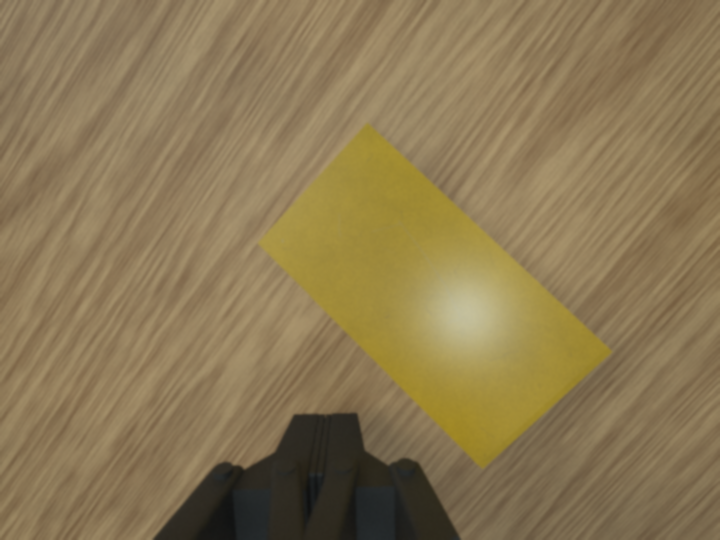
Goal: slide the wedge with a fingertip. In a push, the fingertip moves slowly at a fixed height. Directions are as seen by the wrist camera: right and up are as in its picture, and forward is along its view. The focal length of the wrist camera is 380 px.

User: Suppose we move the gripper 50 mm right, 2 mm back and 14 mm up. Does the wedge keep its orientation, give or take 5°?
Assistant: No.
